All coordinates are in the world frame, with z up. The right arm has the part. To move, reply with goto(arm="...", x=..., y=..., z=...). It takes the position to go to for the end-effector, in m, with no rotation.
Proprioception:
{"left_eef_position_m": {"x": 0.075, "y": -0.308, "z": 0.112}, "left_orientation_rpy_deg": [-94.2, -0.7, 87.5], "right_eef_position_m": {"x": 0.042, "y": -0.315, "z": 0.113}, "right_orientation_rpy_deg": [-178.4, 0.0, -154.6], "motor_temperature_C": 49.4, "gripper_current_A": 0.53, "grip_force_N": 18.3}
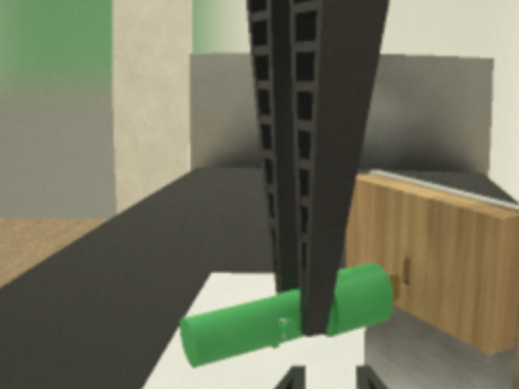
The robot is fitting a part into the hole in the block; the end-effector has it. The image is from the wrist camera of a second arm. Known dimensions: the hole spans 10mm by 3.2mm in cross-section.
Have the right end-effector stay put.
goto(arm="right", x=0.042, y=-0.315, z=0.113)
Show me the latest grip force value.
18.3 N
